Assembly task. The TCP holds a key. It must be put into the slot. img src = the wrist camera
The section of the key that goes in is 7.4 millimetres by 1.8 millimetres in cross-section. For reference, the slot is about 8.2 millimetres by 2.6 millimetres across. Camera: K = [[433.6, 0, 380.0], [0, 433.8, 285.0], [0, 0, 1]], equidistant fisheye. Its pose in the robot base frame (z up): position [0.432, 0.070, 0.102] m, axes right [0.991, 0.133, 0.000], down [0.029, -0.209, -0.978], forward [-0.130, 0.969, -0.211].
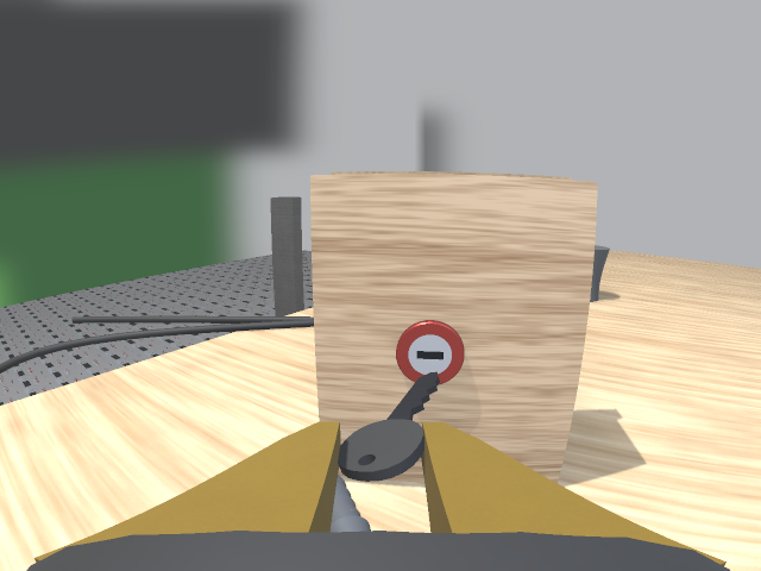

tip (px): [434, 374]
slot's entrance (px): [430, 355]
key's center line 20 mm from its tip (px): [407, 413]
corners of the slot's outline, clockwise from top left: [416, 350], [443, 351], [443, 359], [416, 358]
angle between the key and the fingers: 28.7°
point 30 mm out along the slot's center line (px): [426, 399]
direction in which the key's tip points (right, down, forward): [0.45, -0.32, 0.84]
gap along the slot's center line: 8.1 mm
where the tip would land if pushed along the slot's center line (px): [434, 364]
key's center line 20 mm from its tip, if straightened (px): [433, 407]
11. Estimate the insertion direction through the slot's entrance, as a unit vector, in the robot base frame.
[0.00, 1.00, 0.00]
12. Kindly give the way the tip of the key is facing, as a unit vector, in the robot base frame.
[0.32, 0.94, 0.14]
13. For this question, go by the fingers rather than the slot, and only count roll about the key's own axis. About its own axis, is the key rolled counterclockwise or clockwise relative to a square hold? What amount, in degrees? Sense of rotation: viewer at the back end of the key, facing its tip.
19.5° counterclockwise
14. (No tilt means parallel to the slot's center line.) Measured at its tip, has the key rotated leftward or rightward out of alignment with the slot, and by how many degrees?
Rightward, 18.8°
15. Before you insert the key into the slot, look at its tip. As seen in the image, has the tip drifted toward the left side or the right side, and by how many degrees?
The right side, 18.8 degrees
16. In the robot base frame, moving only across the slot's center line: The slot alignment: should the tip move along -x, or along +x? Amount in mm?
1.6 mm -x
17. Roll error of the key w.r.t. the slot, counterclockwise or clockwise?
counterclockwise
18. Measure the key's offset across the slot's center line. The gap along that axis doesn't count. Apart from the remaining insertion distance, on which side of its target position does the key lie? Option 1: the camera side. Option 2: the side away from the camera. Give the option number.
2
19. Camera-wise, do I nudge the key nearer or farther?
nearer
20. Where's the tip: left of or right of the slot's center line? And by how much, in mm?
1.6 mm right
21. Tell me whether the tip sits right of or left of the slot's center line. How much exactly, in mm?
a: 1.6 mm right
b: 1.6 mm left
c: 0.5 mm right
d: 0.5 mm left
a
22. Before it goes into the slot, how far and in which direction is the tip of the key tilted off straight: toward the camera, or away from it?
8.7° toward the camera
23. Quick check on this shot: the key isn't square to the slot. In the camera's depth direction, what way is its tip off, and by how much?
Toward the camera, 8.7°
